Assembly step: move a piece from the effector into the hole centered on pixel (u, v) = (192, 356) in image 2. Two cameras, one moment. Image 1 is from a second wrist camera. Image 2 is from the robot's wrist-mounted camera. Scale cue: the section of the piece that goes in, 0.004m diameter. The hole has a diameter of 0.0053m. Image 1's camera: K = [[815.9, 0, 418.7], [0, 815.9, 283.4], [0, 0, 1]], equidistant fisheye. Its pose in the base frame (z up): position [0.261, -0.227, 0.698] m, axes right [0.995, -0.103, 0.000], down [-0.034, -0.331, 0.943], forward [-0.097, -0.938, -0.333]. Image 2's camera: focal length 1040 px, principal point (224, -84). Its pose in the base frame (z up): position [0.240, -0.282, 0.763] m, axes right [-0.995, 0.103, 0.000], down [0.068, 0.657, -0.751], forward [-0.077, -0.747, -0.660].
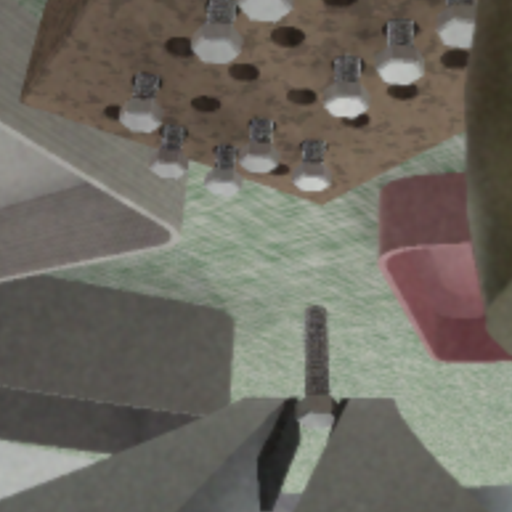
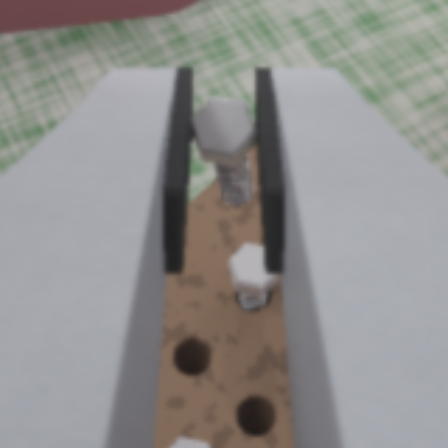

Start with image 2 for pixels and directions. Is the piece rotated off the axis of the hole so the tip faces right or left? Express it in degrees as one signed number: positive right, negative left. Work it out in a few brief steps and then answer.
Tip at (236, 190)
10 mm back along its center line: (230, 160)
If it were straight, that would be at (237, 138)
The difference has a component of 8.1 px left
At about 9.05 px/mm, that's 8.1 / 9.05 = 0.9 mm
Its rear end leans asin(0.9 / 10) = 5° that way, so its tip points right
Answer: 5
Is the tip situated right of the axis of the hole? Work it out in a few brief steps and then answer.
Tip at (236, 190), hole at (192, 356)
Gap along the axis ≈ 34.0 mm
Pushed straight in, it lands at (234, 331)
Its miss has a component of 42.9 px right
Scale that way ≈ 7.25 px/mm
Offset = 42.9 / 7.25 = 5.9 mm
Answer: yes
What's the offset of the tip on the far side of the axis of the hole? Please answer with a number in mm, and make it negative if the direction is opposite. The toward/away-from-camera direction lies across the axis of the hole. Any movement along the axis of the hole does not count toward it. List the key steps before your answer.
Image 2: tip at (236, 190), hole at (192, 356)
Image 1: tip at (315, 311), hole at (355, 120)
Let g be the gap along the axis, d the offset away from image 2's camera, and s the offset to the right in image 2
s ≈ 5.9 mm
In image 2 it looks 17.7 mm out along the axis: 0.43 g + 0.9 d - 0.04 s = 17.7
In image 1 it looks 31.3 mm out along the axis: 0.86 g + 0.51 d + 0.06 s = 31.3
Solving: g = 33.7 mm, d = 3.8 mm
Answer: 3.8
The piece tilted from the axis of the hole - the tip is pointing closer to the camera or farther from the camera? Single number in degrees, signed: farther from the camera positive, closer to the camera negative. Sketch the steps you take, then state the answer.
If it were straight, the piece would be seen about 34° from end-on
It's seen about 19° from end-on
Its rear end leans 34 - 19 = 15° closer to the camera, so its tip points farther from the camera
Answer: 15
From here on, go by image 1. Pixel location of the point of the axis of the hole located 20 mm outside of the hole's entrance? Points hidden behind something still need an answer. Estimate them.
(351, 224)
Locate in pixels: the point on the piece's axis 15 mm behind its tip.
(317, 392)
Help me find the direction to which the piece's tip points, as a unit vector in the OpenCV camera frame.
[-0.08, -0.82, 0.56]
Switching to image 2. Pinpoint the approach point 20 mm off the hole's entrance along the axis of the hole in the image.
(189, 280)
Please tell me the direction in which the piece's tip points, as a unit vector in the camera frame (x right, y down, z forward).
[0.08, 0.55, 0.83]
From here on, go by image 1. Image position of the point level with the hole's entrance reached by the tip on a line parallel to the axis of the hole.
(324, 131)
